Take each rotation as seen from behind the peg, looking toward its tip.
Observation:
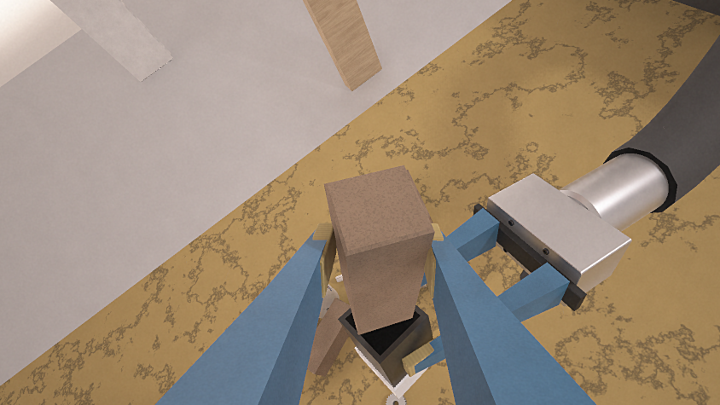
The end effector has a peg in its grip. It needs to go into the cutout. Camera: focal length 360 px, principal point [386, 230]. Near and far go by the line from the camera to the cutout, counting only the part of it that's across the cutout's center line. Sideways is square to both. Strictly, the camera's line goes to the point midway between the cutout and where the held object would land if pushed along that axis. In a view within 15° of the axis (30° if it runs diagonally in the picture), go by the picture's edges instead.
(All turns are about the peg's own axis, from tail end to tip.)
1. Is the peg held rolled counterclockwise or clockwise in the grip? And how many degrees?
Counterclockwise, 18°
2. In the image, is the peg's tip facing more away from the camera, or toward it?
Away
